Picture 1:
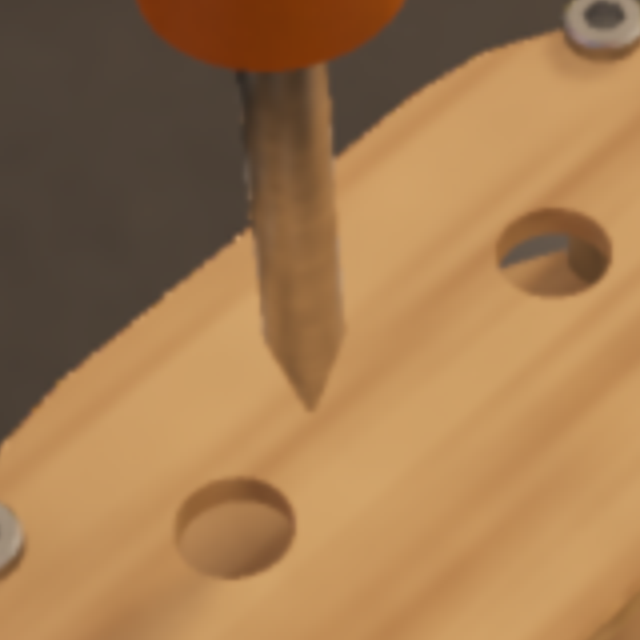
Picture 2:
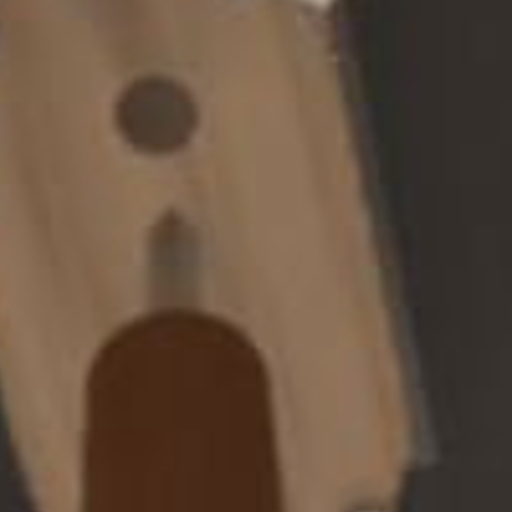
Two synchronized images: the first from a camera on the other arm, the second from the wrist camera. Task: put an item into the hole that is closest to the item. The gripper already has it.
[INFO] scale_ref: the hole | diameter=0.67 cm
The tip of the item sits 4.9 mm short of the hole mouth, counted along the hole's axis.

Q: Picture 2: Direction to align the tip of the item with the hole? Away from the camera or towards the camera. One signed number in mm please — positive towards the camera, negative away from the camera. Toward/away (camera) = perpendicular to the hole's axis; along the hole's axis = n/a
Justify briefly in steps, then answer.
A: Picture 2: leading end at [171, 209], hole at [156, 116]
Picture 1: leading end at [310, 407], hole at [234, 527]
Let g be the gap along the axis, d the offset away from picture 2's camera, and s the offset to the right in picture 2
s ≈ 1.0 mm
In picture 2 it looks 7.3 mm out along the axis: 0.32 g + 0.95 d - 0.01 s = 7.3
In picture 1 it looks 5.6 mm out along the axis: 0.58 g + 0.34 d + 0.74 s = 5.6
Solving: g = 4.8 mm, d = 6.1 mm
Answer: 6.1
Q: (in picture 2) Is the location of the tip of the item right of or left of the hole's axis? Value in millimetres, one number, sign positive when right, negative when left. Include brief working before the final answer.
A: Leading end at [171, 209], hole at [156, 116]
Gap along the axis ≈ 4.9 mm
Pushed straight in, it lands at [170, 187]
Its miss has a component of 12.1 px right
Scale that way ≈ 12.47 px/mm
Offset = 12.1 / 12.47 = 1.0 mm
Answer: 1.0
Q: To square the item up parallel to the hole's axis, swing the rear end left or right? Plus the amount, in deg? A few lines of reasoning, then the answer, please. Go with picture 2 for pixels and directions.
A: Leading end at [171, 209]
30 mm back along its center line: [177, 377]
If it were straight, that would be at [176, 367]
The difference has a component of 0.0 px left
At about 14.51 px/mm, that's 0.0 / 14.51 = 0.0 mm
Its rear end leans asin(0.0 / 30) = 0° that way
Answer: 0°
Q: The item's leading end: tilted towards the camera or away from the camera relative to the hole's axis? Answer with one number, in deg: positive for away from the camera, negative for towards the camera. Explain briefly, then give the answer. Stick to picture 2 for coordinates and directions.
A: Leading end at [171, 209]
30 mm back along its center line: [177, 377]
If it were straight, that would be at [176, 367]
The difference has a component of 10.2 px away from the camera
At about 13.24 px/mm, that's 10.2 / 13.24 = 0.8 mm
Its rear end leans asin(0.8 / 30) = 2° that way, so its leading end points towards the camera
Answer: -2
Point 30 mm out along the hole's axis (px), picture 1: [173, 160]
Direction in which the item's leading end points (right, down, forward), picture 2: [0.01, -0.52, 0.85]
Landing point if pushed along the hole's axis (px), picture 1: [317, 461]
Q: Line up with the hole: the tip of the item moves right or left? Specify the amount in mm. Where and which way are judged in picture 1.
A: 5.0 mm left
